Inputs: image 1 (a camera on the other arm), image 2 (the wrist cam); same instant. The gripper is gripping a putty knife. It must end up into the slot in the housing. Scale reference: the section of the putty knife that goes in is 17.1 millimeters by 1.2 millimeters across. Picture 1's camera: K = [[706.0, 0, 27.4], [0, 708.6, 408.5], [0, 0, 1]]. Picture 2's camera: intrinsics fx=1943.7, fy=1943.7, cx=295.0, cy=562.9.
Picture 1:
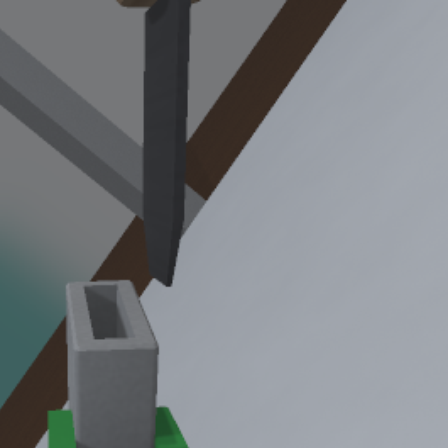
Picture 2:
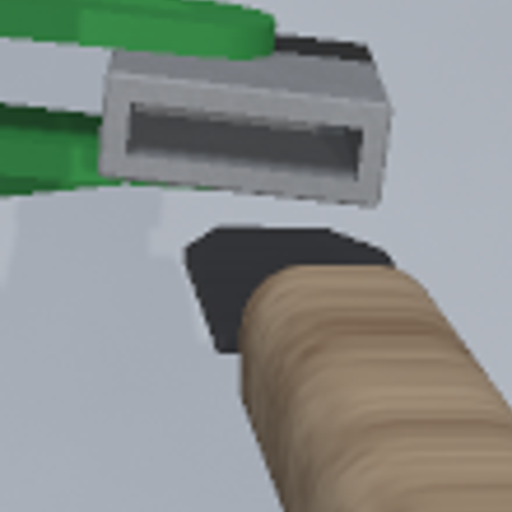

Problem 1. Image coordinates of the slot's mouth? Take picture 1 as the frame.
(106, 309)

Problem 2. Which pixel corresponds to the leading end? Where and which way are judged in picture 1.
(159, 280)

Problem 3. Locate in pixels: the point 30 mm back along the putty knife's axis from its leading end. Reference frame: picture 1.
(165, 11)

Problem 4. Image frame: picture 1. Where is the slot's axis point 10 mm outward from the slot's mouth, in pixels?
(107, 227)

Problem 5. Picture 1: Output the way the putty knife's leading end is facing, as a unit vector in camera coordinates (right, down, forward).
[0.04, 0.94, 0.33]

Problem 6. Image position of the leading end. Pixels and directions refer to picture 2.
(271, 230)

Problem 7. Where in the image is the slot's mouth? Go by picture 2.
(244, 141)

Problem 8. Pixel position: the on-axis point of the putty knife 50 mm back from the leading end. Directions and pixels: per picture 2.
(381, 436)

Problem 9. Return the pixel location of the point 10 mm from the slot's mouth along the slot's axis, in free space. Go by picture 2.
(246, 167)

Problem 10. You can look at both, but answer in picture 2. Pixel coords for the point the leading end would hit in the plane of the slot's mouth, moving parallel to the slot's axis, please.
(270, 223)

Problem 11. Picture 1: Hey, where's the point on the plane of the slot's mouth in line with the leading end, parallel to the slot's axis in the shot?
(159, 299)

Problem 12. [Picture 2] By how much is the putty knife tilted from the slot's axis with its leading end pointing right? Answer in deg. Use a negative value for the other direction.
-6.9

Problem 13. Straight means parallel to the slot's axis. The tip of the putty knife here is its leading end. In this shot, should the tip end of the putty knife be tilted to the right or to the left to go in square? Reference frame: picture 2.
It should be tilted to the right.

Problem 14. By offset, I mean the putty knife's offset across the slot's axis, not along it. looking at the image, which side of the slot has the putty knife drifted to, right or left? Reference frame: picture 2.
right

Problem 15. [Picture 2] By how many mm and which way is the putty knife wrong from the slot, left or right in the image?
2 mm right

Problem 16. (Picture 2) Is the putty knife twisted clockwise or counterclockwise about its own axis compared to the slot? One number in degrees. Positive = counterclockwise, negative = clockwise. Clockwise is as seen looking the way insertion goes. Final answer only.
3.7

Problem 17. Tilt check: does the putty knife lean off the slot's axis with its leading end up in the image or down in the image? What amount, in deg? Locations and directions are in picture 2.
Up, 0.8°

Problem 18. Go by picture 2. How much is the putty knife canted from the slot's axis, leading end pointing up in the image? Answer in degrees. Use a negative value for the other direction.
0.8

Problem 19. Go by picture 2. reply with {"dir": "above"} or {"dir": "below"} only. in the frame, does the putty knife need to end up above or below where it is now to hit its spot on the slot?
{"dir": "above"}

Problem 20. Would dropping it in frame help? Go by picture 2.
No

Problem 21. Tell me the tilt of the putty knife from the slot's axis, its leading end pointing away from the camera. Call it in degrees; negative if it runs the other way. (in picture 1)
-6.9

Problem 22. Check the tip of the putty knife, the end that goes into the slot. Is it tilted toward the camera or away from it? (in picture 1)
Toward the camera
